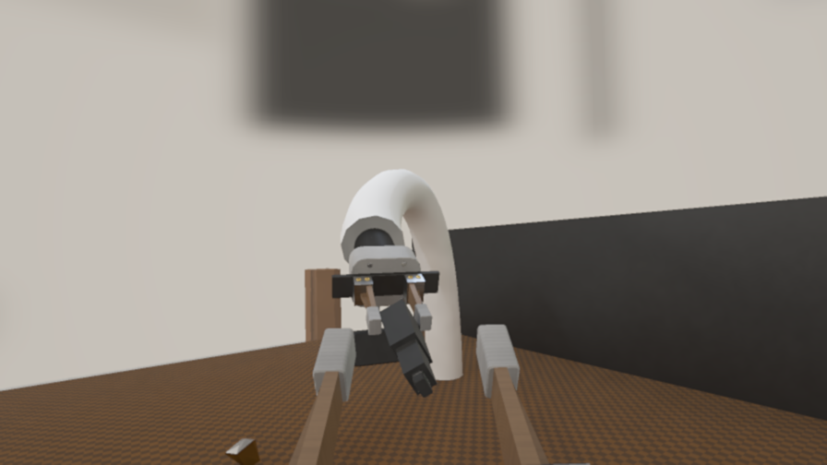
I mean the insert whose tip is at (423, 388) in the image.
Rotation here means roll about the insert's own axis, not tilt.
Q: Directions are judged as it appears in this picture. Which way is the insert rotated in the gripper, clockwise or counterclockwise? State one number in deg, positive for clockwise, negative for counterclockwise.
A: -29.9
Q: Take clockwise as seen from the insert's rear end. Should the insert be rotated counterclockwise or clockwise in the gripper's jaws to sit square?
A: Counterclockwise
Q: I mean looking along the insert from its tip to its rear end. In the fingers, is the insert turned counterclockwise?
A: Yes
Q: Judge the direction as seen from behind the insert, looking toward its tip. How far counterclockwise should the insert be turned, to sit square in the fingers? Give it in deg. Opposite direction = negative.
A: 29.9
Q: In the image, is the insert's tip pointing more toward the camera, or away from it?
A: Toward
